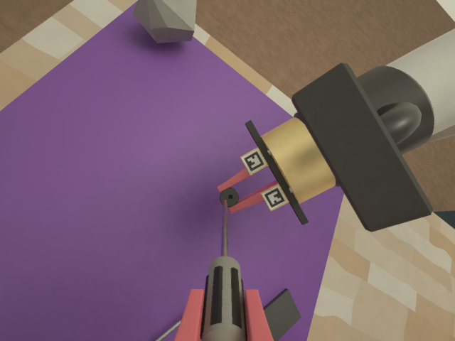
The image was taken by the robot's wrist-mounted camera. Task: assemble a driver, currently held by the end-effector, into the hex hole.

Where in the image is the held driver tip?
[225, 201]
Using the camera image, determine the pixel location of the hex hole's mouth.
[230, 196]
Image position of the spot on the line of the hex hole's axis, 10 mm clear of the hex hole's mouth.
[230, 198]
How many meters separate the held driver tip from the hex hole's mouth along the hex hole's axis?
Can't tell exactly when looking along the axis: roughly 0.0040 to 0.0240 m. A side view would help.
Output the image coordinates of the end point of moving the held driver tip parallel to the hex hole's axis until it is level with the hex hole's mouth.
[225, 200]
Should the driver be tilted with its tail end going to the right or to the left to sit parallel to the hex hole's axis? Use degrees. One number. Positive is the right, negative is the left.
0
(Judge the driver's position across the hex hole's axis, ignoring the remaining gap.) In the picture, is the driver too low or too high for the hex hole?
It's too low in the picture.
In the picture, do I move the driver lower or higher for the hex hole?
Move it higher in the picture.
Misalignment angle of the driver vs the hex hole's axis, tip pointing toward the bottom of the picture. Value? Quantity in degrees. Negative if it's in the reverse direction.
-21
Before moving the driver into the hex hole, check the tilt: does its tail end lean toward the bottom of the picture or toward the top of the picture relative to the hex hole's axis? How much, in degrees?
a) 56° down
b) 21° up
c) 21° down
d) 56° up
c
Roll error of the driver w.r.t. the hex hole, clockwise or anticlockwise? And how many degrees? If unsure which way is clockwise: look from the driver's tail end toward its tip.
Unclear from this view: somewhere between 42° clockwise and 8° anticlockwise. I'd look again from closer, or from another side.
